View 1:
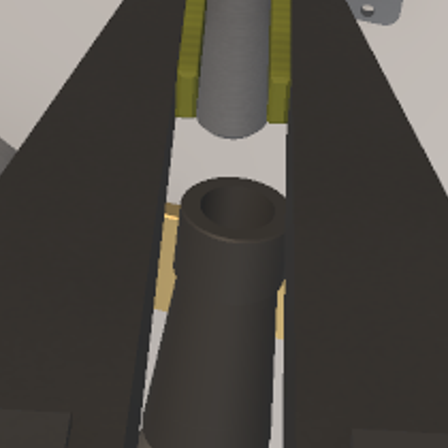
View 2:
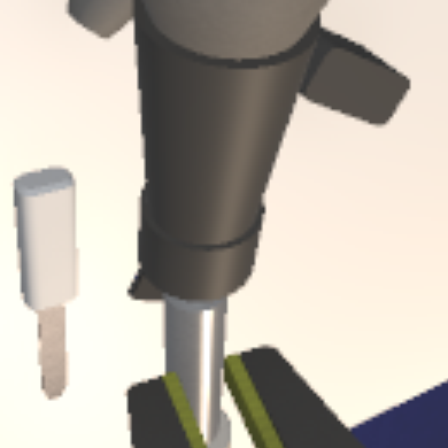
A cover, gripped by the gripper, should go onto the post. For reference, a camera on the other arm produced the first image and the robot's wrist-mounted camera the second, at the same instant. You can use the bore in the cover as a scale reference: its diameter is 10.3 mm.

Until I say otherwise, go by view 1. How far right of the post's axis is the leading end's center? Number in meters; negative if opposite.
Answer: 0.0015

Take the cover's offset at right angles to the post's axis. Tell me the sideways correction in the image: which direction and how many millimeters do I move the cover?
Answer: Left, 1.5 mm

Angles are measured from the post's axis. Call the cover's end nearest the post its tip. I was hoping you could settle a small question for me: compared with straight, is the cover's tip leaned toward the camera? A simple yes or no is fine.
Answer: No

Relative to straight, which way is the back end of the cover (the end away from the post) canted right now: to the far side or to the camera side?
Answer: Camera side

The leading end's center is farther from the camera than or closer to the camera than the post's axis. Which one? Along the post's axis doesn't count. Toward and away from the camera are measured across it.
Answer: closer

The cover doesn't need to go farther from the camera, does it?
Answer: Yes, it does.

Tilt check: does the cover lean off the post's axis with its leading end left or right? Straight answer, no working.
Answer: right

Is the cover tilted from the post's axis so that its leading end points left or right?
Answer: right
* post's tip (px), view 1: (231, 124)
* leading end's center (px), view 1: (237, 207)
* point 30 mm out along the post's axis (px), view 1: (220, 301)
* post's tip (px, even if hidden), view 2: (195, 281)
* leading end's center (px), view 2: (196, 256)
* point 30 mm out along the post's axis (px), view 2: (198, 122)
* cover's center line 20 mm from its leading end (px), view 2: (210, 145)
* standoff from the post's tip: 0.0105 m
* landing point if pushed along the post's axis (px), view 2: (195, 305)
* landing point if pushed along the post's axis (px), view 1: (242, 142)

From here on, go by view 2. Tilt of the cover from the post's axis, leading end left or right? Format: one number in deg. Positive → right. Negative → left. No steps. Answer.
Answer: -4
